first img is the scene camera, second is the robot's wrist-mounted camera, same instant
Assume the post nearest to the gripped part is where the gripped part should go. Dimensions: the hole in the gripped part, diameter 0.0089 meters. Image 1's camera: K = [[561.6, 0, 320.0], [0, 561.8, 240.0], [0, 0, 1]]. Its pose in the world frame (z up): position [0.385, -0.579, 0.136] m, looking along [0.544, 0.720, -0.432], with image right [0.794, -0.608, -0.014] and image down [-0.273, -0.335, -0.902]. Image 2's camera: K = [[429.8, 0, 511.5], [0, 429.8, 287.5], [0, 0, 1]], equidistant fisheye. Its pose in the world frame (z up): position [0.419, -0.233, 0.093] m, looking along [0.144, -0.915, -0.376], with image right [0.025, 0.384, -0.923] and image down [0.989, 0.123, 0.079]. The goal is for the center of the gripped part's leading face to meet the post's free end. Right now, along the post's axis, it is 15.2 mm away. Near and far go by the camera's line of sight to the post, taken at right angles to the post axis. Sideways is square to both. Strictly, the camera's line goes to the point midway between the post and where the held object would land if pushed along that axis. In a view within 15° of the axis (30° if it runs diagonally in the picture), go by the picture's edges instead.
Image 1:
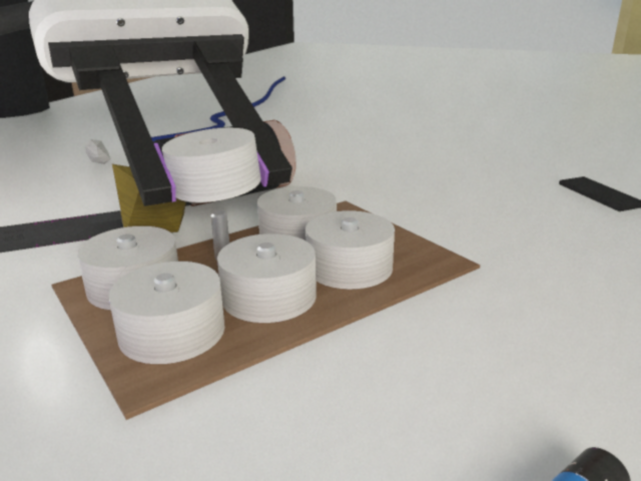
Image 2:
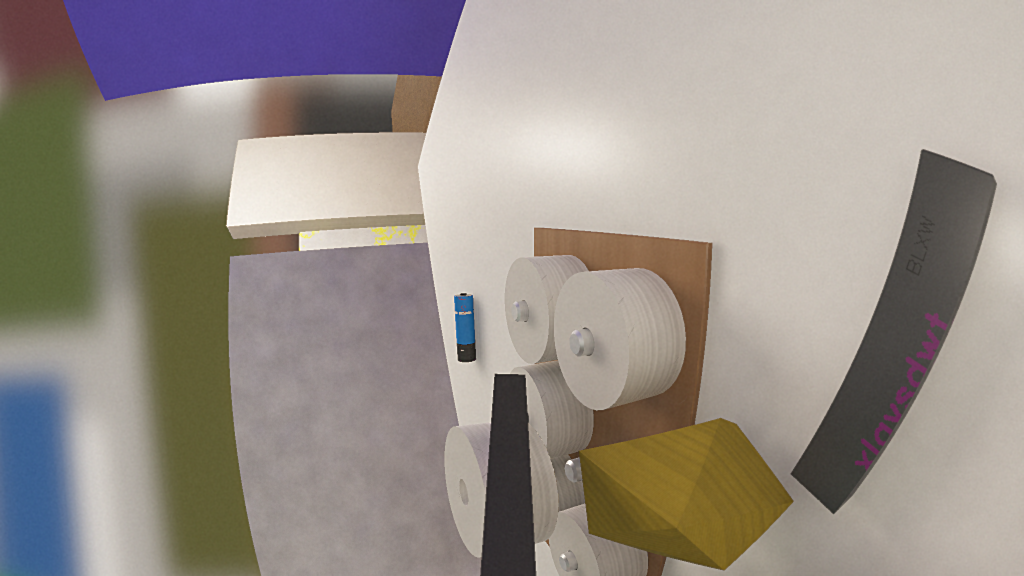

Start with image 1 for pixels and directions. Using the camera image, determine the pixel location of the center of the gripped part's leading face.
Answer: (216, 184)
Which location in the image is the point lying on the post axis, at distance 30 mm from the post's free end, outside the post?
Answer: (212, 154)
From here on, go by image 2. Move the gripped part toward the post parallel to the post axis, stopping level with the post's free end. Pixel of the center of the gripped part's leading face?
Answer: (566, 469)
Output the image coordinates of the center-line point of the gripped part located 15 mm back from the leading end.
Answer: (483, 489)
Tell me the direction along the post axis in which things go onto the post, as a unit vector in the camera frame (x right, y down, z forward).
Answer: [0.92, -0.08, 0.38]
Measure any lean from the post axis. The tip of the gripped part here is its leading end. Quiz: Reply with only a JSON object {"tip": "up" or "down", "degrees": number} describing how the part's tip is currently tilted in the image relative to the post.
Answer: {"tip": "down", "degrees": 3}
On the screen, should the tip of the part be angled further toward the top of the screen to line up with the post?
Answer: Yes
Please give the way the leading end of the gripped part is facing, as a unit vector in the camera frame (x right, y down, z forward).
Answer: [0.91, 0.00, 0.41]
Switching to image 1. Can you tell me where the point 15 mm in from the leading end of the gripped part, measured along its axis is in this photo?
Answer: (211, 155)
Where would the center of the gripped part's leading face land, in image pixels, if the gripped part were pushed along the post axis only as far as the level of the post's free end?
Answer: (219, 213)
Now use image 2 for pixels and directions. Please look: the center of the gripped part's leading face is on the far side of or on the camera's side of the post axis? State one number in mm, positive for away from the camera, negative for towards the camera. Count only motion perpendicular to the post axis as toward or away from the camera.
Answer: 1.1
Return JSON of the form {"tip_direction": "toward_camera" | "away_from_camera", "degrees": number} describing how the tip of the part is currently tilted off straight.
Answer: {"tip_direction": "away_from_camera", "degrees": 4}
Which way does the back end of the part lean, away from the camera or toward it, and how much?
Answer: Toward the camera, 4 degrees.
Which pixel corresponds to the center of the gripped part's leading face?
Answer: (526, 480)
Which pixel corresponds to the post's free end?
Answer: (569, 472)
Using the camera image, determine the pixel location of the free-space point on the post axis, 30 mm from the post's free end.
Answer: (485, 494)
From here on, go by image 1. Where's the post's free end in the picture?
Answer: (218, 212)
